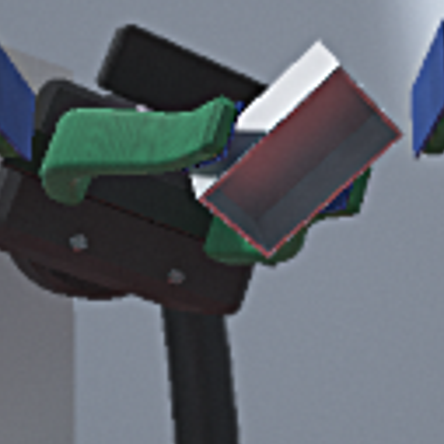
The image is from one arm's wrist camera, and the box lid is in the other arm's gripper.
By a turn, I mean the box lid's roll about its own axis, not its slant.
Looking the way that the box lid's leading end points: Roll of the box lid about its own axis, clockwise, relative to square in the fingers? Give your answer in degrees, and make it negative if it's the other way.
-19.1

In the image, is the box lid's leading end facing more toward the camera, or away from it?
toward

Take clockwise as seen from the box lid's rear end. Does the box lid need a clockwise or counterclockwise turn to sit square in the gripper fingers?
clockwise

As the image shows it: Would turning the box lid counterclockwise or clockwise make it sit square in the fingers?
counterclockwise

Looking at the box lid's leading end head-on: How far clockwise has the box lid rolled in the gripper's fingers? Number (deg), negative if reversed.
19.1
